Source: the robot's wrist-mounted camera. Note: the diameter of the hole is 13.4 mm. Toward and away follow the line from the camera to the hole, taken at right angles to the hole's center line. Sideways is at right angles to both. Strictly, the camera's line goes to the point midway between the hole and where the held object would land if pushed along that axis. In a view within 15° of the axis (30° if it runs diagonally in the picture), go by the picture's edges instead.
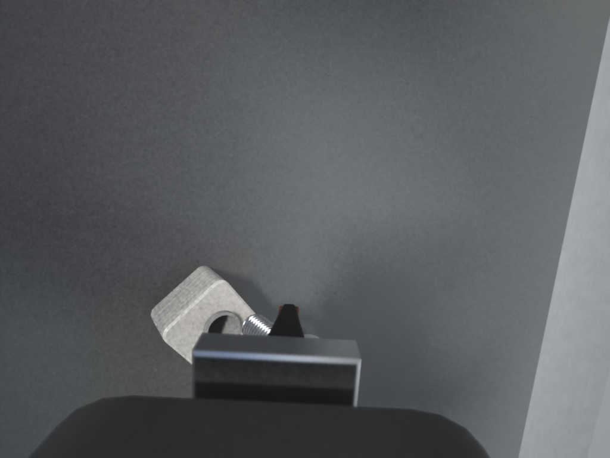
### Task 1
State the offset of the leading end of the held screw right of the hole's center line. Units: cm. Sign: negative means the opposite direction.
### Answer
0.99
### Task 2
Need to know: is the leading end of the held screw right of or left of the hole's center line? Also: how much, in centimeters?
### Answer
Right, 0.99 cm
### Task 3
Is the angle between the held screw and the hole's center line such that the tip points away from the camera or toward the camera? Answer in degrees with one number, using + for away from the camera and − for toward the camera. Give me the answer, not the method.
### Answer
3
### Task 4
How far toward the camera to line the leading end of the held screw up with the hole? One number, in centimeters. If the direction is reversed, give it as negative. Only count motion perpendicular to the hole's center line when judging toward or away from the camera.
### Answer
0.75
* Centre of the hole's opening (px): [223, 330]
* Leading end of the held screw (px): [253, 326]
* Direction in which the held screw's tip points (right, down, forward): [-0.55, -0.15, 0.82]
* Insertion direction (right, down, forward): [-0.56, -0.20, 0.80]
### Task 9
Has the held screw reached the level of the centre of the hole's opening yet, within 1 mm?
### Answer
No
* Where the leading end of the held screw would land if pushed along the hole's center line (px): [249, 322]
